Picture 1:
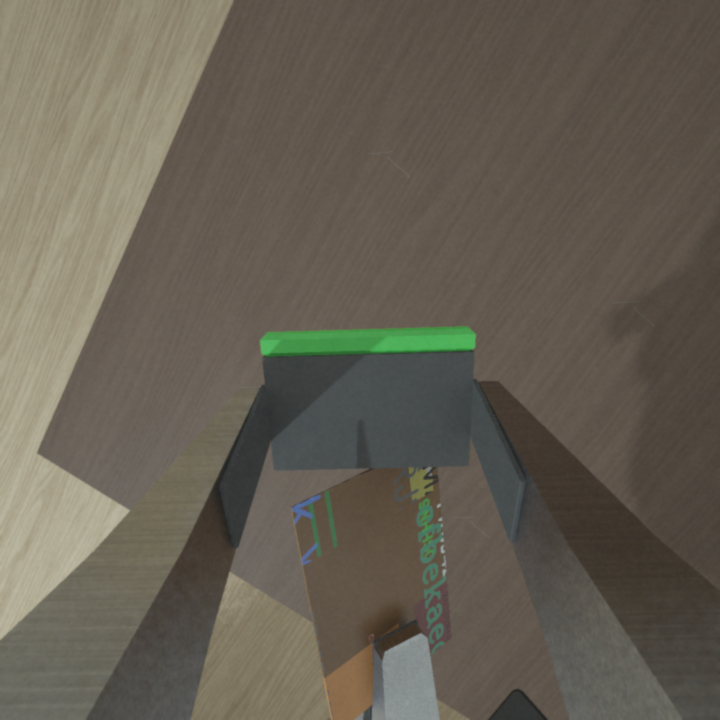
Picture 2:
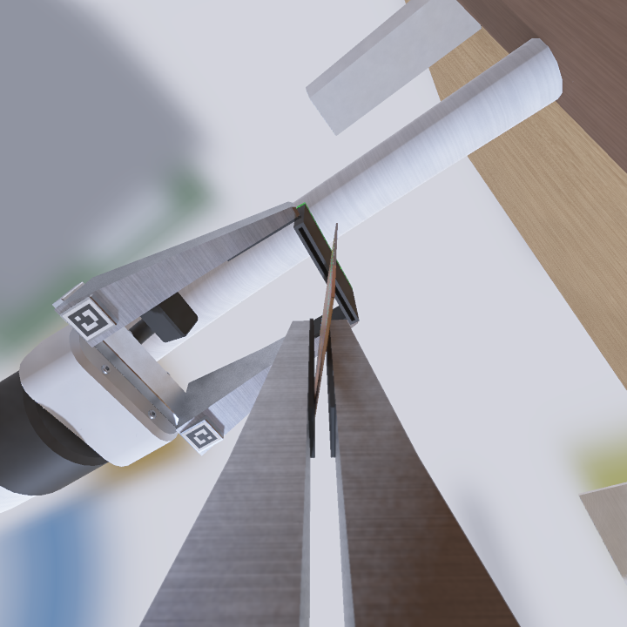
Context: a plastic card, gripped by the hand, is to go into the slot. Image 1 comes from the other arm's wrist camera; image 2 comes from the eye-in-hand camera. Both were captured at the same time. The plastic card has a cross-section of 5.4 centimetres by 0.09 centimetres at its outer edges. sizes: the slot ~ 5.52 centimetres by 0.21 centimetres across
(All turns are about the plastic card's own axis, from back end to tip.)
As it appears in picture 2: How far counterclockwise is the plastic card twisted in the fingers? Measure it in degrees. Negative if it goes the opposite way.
-9
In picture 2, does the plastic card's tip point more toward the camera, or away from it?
Away
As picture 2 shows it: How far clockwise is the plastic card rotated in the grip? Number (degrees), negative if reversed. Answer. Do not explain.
9
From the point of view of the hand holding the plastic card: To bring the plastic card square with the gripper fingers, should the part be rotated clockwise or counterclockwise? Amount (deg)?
Counterclockwise, 9°
